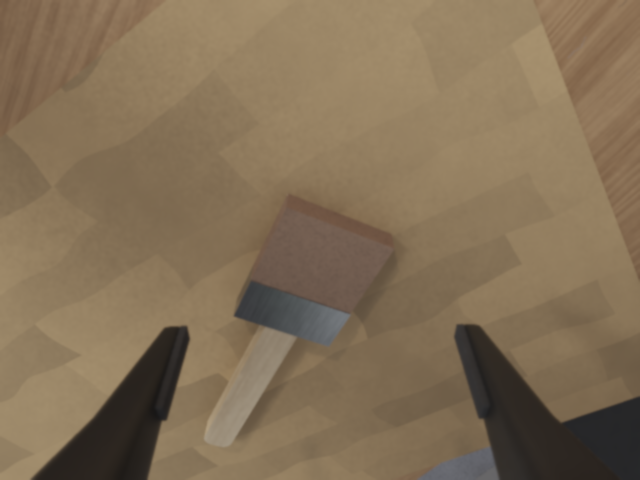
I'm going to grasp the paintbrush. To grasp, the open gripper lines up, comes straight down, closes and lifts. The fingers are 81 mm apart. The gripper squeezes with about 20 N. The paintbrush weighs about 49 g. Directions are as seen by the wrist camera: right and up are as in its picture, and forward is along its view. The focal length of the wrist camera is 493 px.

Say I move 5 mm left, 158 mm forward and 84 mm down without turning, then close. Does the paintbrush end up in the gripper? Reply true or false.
false

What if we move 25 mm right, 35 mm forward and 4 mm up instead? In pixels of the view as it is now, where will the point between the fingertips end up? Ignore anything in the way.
[388, 303]

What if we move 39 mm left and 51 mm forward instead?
[226, 307]

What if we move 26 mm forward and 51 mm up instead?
[321, 173]

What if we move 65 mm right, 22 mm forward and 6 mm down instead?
[507, 336]
